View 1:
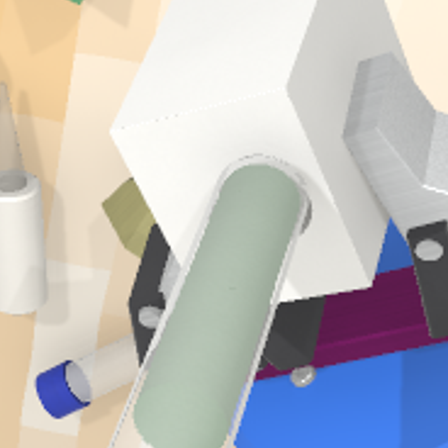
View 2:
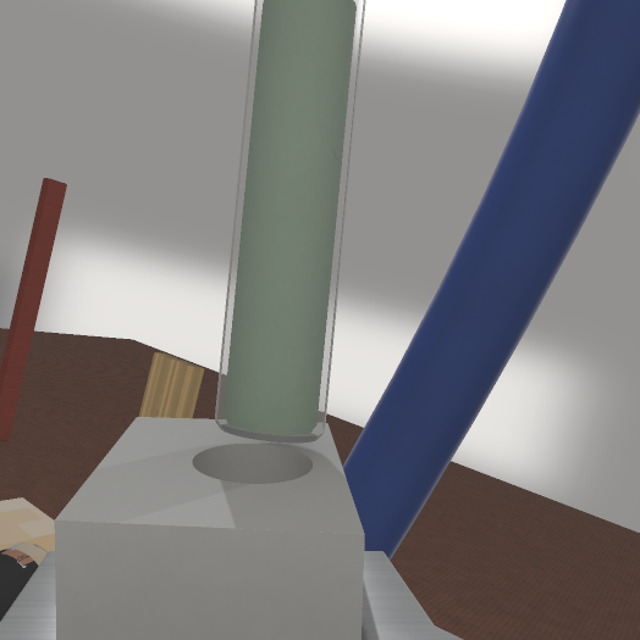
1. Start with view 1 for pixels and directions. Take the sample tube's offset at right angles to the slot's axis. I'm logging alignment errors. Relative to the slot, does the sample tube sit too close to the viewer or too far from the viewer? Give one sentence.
It sits too close to the viewer.
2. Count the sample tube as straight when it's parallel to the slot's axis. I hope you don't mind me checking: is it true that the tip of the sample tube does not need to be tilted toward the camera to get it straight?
No
